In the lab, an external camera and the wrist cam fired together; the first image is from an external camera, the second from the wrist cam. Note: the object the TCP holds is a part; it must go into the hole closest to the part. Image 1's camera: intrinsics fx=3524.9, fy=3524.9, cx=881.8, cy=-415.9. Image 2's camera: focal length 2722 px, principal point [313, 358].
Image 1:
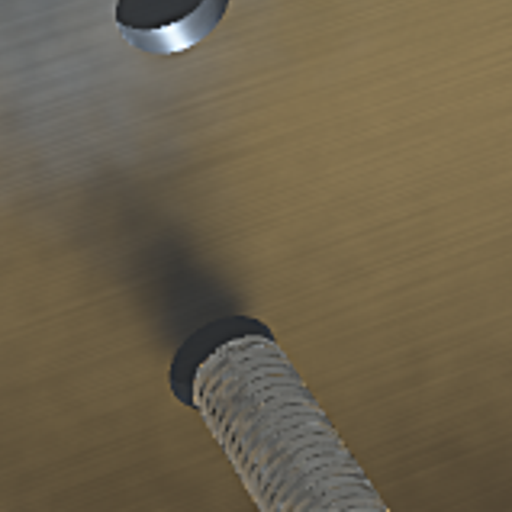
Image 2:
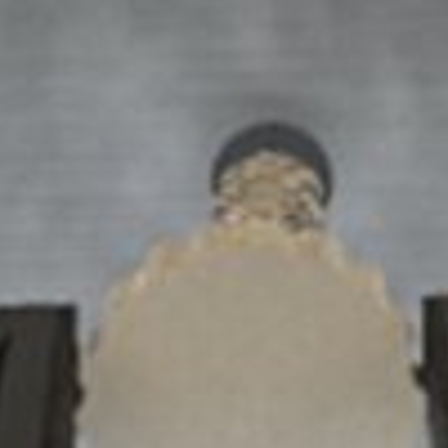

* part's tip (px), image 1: [237, 376]
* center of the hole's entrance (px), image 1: [223, 363]
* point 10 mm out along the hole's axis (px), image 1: [267, 439]
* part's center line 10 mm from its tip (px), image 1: [286, 452]
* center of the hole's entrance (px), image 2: [272, 182]
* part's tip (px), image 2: [270, 205]
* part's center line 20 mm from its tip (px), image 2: [262, 280]
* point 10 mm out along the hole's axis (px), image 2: [273, 215]
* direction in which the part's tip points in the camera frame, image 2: [0.01, -0.29, 0.96]
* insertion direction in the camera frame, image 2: [-0.02, -0.29, 0.96]
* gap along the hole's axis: 0.32 cm
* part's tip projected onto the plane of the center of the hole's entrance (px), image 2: [269, 195]
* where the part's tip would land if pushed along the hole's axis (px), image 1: [224, 352]

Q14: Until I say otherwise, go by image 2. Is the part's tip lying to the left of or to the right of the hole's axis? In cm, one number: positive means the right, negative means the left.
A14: -0.02
